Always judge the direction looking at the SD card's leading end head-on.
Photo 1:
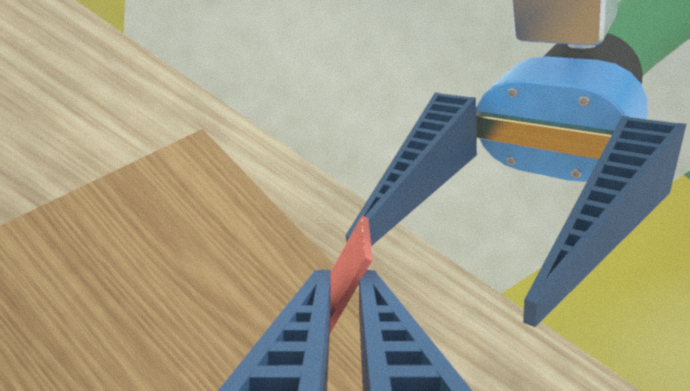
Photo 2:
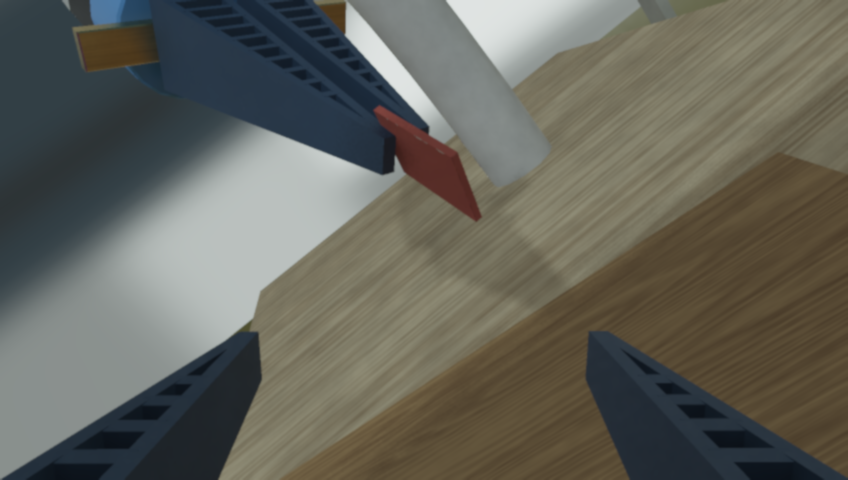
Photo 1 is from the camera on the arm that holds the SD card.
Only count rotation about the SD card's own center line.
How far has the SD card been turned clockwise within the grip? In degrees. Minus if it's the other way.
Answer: -27

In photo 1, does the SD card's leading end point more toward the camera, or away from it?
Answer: Away

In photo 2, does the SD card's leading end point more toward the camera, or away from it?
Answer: Toward

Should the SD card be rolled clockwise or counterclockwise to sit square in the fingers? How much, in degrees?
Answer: 27° clockwise
